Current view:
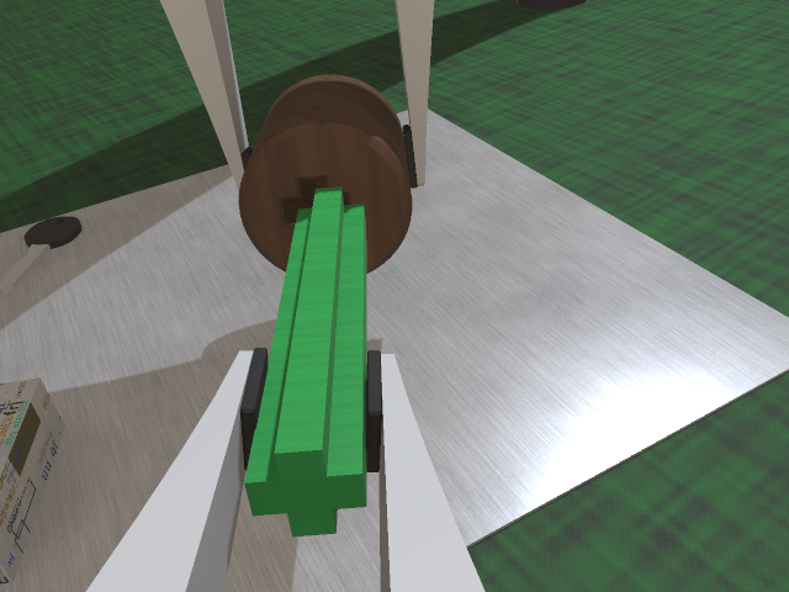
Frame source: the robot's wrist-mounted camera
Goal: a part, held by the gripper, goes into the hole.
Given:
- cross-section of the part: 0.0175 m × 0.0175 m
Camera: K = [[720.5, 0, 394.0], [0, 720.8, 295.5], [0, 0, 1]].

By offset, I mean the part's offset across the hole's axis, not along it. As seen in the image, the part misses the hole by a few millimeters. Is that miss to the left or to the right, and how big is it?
To the right, 5 mm
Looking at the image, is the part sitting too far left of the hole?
No
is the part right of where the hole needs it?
yes
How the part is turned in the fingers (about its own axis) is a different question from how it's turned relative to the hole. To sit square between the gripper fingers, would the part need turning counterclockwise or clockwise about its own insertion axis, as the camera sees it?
Clockwise
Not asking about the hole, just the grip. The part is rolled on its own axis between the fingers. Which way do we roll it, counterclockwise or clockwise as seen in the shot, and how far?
Clockwise, 7°
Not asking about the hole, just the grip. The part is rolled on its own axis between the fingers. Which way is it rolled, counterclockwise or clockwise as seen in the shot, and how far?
Counterclockwise, 7°
